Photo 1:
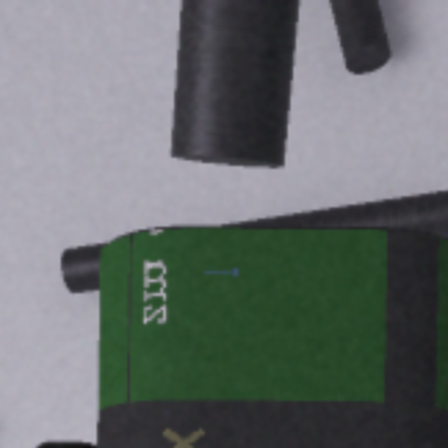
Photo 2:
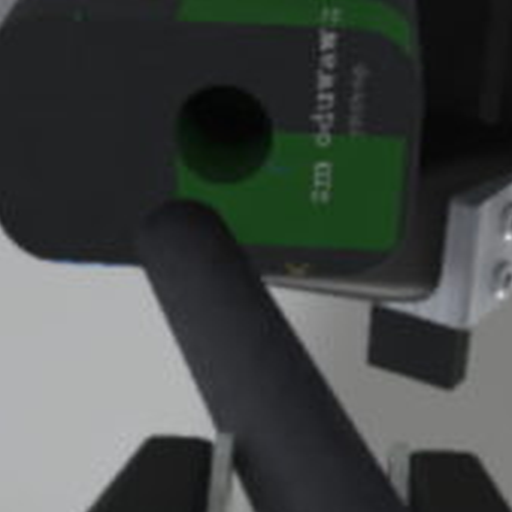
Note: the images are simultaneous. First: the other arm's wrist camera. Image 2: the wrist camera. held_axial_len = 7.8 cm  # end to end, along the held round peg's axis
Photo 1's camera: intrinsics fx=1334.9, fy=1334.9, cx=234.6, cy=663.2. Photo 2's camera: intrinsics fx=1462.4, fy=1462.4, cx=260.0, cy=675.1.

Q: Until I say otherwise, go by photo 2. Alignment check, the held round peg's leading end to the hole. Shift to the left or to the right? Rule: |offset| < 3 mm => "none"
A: none
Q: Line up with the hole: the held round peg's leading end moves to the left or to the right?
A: Right
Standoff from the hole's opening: 11.7 mm
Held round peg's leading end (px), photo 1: (227, 161)
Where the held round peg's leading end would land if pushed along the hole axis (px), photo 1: (224, 311)
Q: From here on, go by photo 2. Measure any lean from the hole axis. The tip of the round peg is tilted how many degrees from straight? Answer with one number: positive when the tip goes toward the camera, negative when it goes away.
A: -8.2°
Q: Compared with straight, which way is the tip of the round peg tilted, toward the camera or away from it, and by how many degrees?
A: Away from the camera, 8.2°
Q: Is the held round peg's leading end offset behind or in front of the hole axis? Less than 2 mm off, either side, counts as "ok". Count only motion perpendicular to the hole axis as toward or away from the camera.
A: Behind
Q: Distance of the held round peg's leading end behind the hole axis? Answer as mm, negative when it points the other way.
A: +6.8
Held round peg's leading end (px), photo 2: (184, 245)
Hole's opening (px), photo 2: (223, 135)
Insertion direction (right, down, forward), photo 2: [0.06, -0.63, 0.77]
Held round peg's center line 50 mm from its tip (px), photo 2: (316, 490)
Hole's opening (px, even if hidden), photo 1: (306, 303)
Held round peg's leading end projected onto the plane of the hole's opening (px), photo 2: (195, 198)
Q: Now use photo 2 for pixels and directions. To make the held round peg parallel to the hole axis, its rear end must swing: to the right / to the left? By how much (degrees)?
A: Left, 14.4°
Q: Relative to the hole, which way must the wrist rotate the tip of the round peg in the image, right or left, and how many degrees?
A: Right, 14.4 degrees
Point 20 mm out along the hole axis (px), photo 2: (205, 216)
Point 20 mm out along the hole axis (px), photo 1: (312, 38)
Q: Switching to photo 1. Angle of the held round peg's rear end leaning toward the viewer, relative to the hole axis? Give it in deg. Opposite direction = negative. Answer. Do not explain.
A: +15.9
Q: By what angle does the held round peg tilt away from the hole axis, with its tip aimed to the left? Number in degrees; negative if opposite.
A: +4.4
